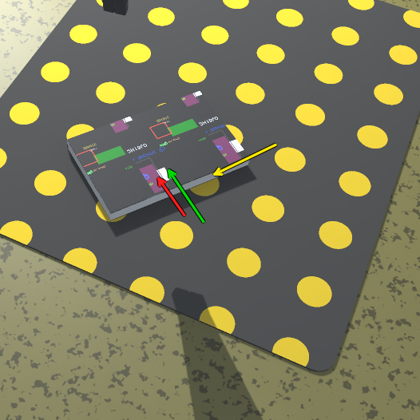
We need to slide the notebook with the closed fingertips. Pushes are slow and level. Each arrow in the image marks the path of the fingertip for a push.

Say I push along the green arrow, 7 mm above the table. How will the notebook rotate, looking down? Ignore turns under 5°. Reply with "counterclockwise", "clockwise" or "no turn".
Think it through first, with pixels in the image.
The push goes from [203, 221] to [169, 170].
In the image, it goes mostly up.
The center of mass is at [157, 152].
The push's line passes through the center of mass.
Pushing up, through the center of mass, slides it with almost no turn.
Answer: no turn
